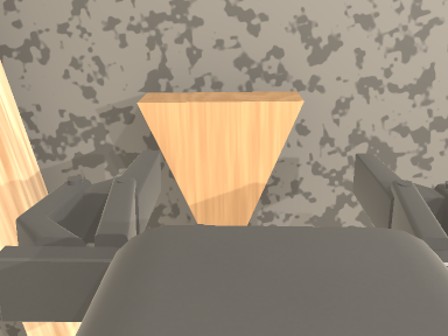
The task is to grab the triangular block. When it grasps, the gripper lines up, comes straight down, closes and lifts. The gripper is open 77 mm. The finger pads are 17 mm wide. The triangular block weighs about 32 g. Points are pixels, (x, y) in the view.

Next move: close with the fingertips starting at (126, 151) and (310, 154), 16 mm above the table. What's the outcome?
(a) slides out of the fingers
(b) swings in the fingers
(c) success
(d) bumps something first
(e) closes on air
c
